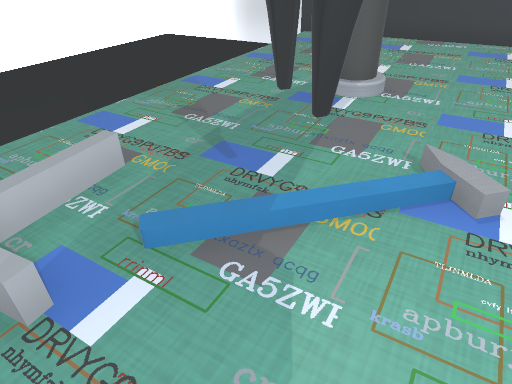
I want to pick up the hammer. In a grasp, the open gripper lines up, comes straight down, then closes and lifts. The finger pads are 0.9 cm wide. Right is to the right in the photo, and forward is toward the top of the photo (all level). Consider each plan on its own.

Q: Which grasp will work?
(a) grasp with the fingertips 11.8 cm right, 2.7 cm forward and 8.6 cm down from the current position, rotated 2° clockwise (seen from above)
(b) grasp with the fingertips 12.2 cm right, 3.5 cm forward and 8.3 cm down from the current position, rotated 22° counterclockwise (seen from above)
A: (a)

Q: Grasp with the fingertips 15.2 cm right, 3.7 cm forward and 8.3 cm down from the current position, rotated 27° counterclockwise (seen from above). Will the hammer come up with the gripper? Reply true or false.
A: false

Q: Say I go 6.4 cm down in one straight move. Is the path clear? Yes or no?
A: Yes

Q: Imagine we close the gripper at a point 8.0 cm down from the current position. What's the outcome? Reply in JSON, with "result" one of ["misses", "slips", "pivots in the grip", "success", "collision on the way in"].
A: {"result": "pivots in the grip"}
